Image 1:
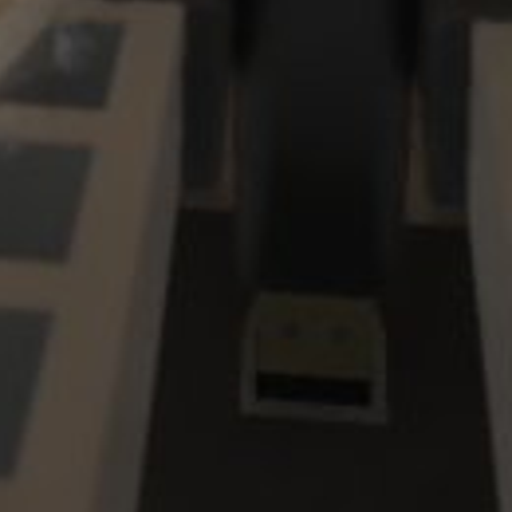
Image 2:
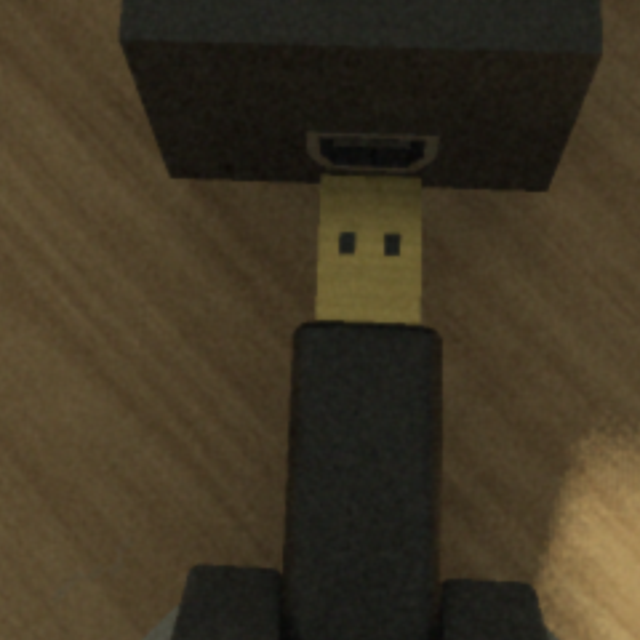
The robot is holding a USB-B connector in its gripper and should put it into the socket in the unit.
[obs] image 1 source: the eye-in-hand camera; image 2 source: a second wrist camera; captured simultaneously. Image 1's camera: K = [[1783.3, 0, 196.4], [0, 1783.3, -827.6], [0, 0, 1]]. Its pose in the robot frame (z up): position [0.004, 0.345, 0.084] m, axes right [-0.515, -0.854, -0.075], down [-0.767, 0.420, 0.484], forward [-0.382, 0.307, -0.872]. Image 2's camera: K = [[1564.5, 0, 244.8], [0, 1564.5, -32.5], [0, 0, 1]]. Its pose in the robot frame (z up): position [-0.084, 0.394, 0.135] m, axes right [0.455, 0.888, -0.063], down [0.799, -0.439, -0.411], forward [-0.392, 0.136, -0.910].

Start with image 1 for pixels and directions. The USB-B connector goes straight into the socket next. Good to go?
Yes. It's lined up and straight, so slide it straight in.
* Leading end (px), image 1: (315, 323)
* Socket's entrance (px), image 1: (314, 345)
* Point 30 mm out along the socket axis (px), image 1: (322, 93)
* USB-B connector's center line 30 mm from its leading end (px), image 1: (323, 65)
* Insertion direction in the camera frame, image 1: [0.01, 0.87, 0.48]
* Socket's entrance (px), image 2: (371, 152)
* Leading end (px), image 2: (370, 186)
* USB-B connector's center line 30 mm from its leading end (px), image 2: (361, 579)
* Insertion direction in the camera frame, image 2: [0.06, -0.91, 0.41]
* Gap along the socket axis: 2.9 mm
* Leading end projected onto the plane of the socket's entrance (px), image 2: (371, 152)
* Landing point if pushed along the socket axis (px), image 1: (314, 345)
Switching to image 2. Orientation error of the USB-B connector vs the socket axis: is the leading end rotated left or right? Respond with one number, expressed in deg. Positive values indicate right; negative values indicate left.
0
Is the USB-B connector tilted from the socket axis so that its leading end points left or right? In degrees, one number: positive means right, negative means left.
0
